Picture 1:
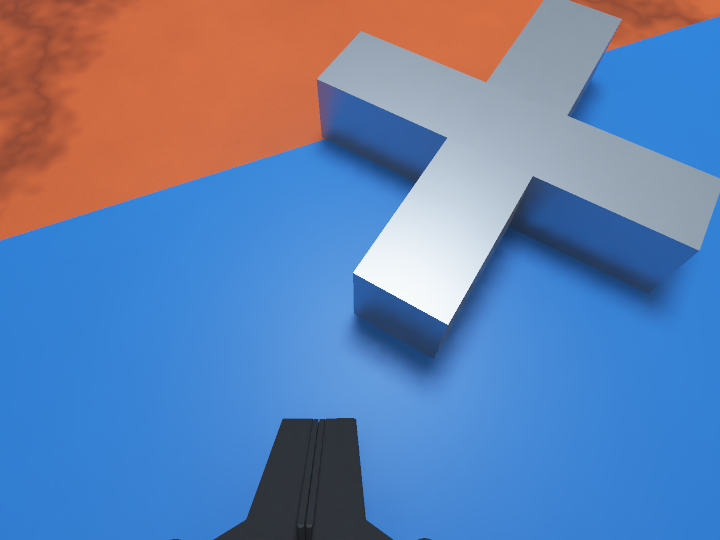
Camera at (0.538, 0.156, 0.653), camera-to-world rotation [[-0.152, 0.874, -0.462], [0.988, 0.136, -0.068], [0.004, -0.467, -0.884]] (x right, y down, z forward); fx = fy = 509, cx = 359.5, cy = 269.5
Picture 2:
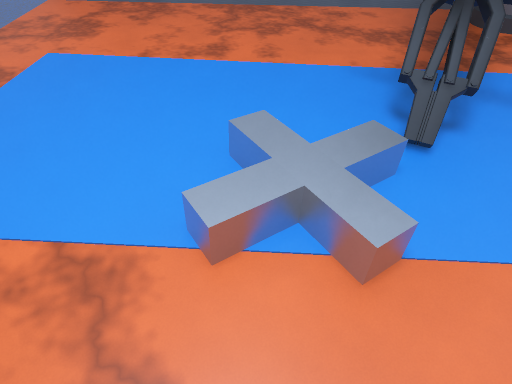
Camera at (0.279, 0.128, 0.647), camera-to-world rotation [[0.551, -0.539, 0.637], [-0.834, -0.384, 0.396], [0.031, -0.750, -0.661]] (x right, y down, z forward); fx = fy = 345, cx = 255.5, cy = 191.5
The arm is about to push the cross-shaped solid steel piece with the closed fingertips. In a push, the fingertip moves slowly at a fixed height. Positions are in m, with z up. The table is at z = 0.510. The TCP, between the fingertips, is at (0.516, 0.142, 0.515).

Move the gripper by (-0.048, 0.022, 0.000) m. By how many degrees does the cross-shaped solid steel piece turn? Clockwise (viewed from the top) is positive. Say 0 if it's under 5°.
0
